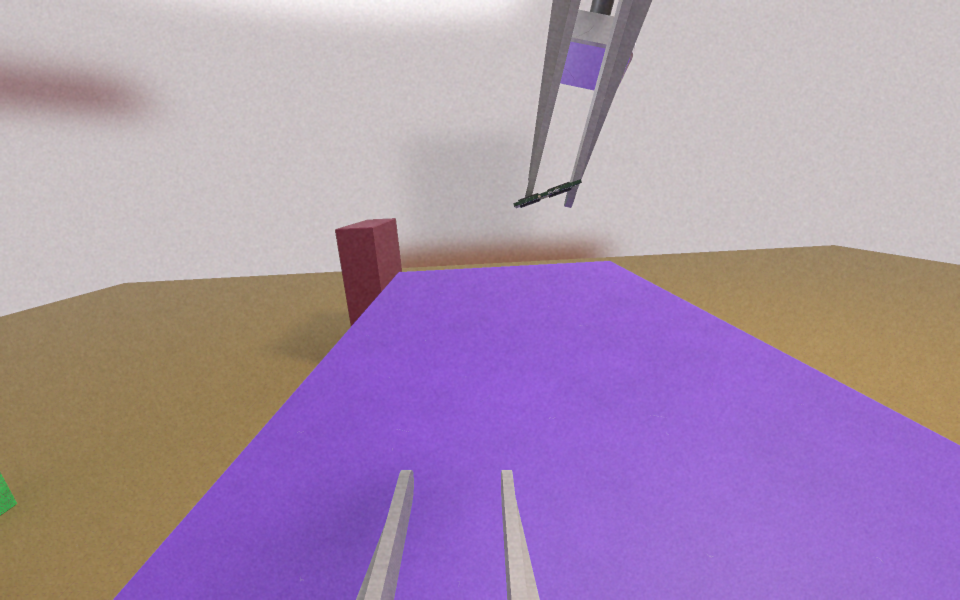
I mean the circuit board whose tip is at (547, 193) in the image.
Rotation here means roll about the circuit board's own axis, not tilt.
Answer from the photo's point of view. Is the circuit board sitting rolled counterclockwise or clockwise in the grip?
Counterclockwise
